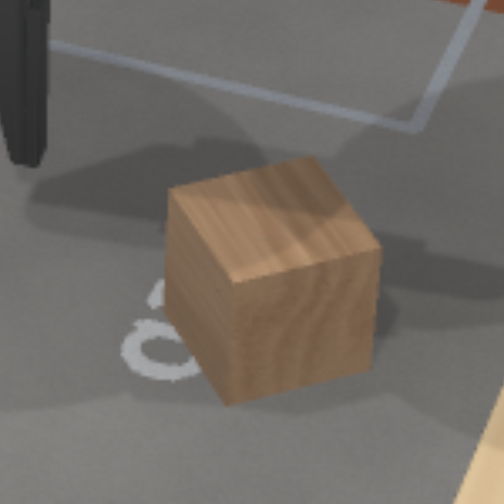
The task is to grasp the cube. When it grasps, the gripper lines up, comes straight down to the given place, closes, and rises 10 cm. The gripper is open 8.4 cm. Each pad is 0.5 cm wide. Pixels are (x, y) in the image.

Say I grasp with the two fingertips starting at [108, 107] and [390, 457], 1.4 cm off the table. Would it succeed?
Yes.
